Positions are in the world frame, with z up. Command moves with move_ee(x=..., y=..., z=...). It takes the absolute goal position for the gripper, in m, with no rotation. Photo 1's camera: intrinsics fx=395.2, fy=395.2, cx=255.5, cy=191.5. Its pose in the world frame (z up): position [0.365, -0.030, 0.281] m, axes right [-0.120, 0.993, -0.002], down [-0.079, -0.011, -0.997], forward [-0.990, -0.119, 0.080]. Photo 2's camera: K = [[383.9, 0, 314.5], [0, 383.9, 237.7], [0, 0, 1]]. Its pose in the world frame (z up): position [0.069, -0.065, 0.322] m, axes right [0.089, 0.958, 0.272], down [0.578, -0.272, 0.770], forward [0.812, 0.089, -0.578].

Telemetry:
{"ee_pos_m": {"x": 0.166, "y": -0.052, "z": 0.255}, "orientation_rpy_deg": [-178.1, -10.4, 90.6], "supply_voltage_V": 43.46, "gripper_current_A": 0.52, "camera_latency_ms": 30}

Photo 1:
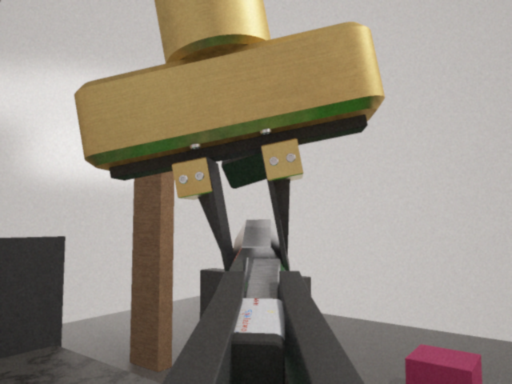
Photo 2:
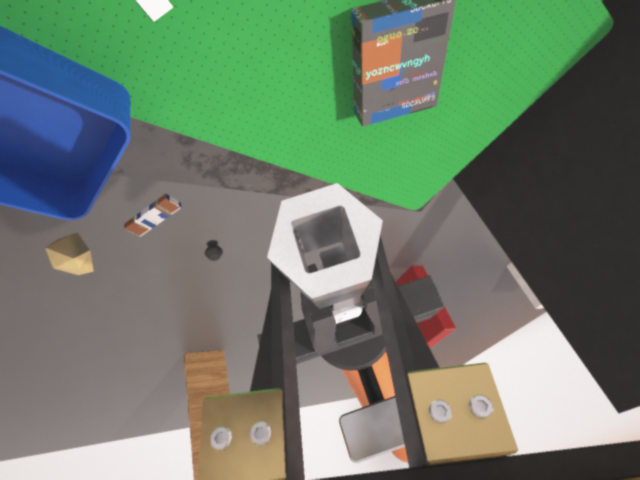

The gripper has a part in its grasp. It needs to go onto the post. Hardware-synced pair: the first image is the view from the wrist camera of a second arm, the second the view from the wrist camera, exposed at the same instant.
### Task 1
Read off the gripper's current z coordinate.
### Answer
0.255 m
